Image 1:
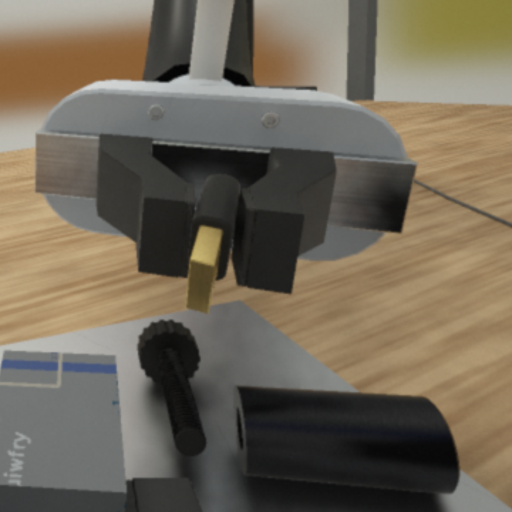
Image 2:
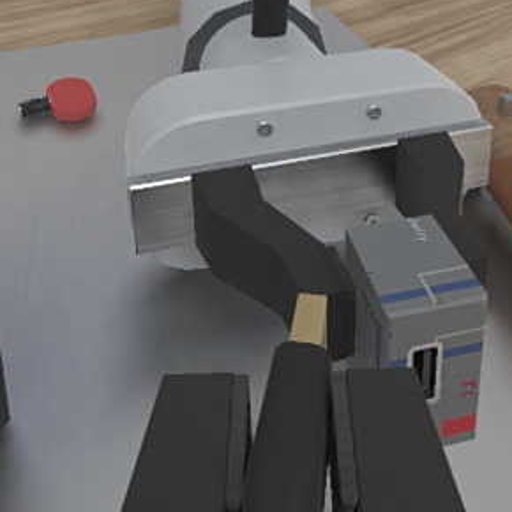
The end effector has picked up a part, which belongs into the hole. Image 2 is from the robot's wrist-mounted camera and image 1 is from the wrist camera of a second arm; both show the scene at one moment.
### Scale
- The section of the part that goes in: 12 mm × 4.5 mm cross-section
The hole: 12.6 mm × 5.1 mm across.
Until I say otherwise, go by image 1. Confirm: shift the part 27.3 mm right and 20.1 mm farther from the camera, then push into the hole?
Not yet. That move goes the wrong way. Tilt the part's tail end 21.3° left and 2.7° farther from the camera, pivoting on its tip. Shift the part 27.3 mm left and 20.1 mm farther from the camera. Then push it straight in.

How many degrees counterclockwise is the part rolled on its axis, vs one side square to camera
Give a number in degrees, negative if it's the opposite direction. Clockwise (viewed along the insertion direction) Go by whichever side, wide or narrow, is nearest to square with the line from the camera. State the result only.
-5.4

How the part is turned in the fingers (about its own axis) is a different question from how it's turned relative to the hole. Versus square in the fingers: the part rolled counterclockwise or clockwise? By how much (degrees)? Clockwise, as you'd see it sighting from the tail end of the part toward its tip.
1.0° clockwise
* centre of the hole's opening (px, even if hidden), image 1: (71, 413)
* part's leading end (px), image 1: (199, 287)
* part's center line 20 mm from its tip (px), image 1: (213, 229)
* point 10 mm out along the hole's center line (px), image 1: (72, 372)
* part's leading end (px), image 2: (312, 327)
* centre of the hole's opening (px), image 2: (423, 374)
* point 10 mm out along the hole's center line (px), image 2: (448, 424)
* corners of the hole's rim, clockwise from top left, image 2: (412, 351), (437, 345), (434, 397), (410, 403)
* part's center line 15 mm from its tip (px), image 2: (300, 408)
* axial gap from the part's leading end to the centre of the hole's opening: 7.9 mm
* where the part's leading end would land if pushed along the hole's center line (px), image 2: (301, 291)
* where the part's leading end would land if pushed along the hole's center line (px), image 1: (209, 316)
